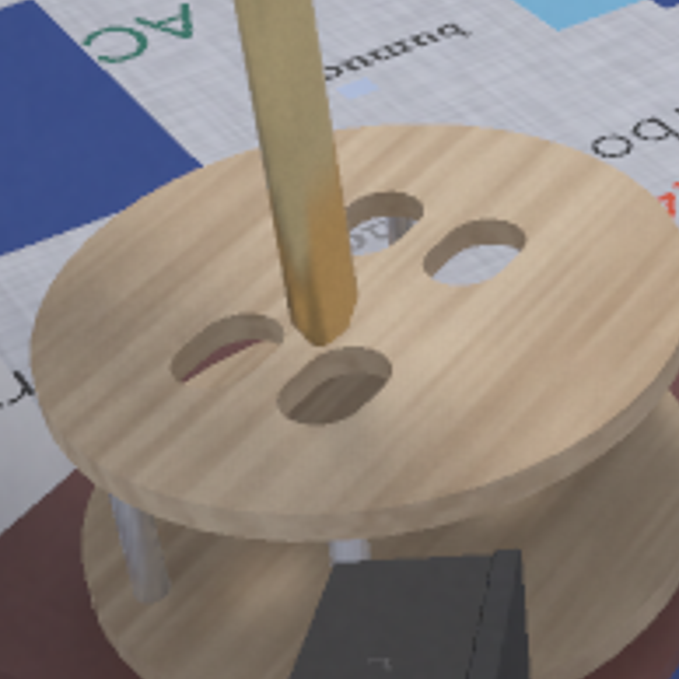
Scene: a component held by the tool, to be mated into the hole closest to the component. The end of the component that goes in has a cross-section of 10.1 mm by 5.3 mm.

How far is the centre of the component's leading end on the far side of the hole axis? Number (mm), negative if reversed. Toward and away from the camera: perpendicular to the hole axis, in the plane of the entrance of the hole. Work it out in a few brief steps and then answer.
Lower end at (329, 332), hole at (335, 384)
Gap along the axis ≈ 10.9 mm
Pushed straight in, it lands at (340, 400)
Its miss has a component of 16.8 px to the near side
Scale that way ≈ 4.72 px/mm
Offset = 16.8 / 4.72 = 3.6 mm
Answer: -3.6
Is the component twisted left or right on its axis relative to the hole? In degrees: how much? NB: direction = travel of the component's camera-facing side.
5° left
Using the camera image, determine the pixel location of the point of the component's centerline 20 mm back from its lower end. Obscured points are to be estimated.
(306, 199)
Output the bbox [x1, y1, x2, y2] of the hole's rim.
[277, 346, 391, 424]
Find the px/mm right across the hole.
7.9
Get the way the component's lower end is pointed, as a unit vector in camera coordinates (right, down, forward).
[0.03, 0.83, 0.56]
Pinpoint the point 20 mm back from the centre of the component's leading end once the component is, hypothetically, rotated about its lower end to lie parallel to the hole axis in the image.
(306, 199)
